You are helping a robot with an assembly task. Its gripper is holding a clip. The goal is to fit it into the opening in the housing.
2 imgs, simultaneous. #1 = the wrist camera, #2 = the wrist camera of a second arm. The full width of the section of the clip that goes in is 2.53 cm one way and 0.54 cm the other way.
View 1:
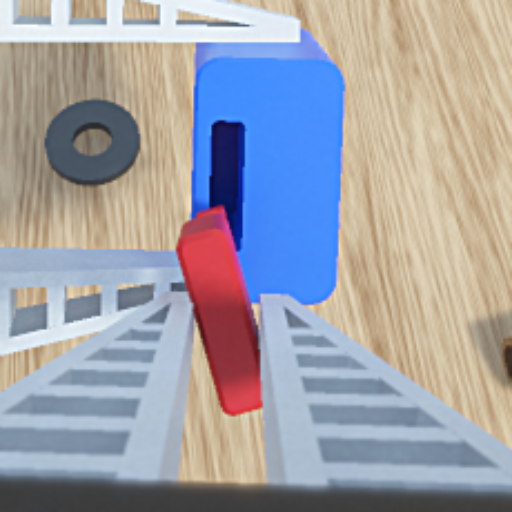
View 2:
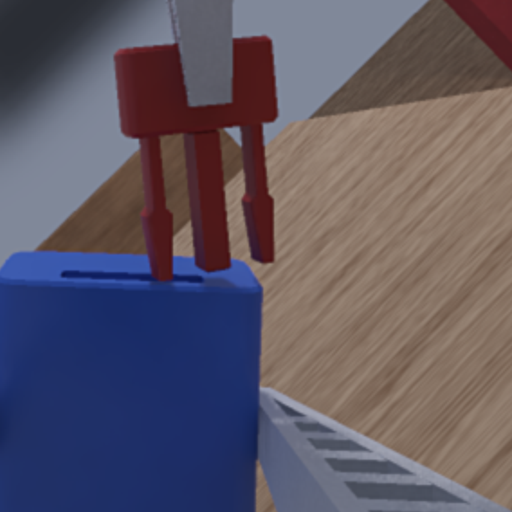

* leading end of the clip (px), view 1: (225, 264)
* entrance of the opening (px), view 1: (226, 187)
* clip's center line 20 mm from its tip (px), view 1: (225, 289)
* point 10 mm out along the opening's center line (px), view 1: (227, 201)
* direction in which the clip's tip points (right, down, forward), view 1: [0.01, 0.03, 1.00]
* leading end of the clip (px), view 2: (213, 268)
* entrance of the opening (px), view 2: (132, 276)
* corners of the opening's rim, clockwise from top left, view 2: (62, 270), (202, 275), (205, 283), (59, 277)
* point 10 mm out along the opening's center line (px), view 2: (133, 223)
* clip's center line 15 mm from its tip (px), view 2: (206, 189)
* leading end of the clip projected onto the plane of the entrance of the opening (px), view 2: (212, 279)
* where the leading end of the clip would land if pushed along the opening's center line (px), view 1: (225, 260)
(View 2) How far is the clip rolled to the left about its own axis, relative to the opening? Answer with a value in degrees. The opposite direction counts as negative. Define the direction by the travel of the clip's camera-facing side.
-17.7
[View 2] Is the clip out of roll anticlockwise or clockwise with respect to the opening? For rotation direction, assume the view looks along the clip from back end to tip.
anticlockwise
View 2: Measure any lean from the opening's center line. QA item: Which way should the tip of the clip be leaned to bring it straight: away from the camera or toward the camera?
The tip should be leaned 2.4° toward the camera.
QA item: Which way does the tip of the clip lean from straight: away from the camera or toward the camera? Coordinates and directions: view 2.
The tip leans 2.4° away from the camera.
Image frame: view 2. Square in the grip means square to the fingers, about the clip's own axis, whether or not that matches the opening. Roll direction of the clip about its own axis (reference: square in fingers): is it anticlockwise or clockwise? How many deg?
17.7° anticlockwise
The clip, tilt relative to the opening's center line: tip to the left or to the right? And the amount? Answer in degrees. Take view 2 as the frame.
7.0° right
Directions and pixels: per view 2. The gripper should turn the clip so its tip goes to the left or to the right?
So the tip goes to the left.
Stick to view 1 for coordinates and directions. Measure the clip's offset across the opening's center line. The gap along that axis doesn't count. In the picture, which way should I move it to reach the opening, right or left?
right
